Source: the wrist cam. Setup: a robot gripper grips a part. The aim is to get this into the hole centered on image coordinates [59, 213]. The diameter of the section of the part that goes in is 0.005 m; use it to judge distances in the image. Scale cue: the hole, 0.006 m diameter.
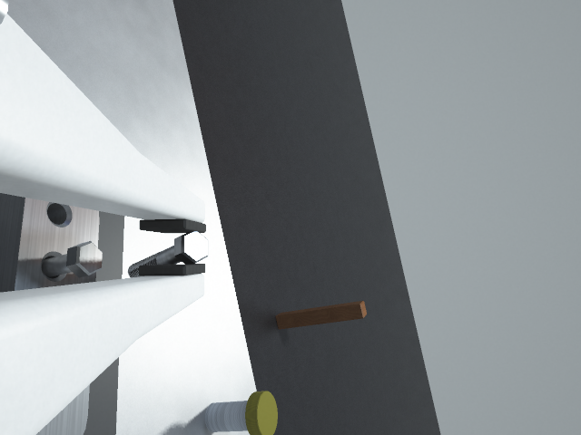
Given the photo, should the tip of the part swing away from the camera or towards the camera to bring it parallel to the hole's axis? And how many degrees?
20° towards

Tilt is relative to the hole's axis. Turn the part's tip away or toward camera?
toward

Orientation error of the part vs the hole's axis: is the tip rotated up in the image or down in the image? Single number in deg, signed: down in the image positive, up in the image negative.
7

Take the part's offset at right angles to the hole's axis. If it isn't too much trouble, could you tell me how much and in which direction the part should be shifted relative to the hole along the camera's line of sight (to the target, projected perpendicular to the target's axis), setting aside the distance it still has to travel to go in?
16 mm toward the camera

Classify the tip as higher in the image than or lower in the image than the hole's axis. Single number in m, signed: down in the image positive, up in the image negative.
0.022

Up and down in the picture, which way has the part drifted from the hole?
Down

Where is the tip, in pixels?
[135, 271]

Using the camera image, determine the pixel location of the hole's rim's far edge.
[68, 211]

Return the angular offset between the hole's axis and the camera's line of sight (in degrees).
42

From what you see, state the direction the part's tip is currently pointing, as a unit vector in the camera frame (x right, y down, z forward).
[-0.68, 0.28, 0.68]

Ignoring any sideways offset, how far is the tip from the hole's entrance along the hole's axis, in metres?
0.005 m

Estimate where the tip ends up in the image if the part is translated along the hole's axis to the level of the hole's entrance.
[121, 274]

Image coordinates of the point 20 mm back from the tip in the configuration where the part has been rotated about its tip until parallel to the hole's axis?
[189, 260]
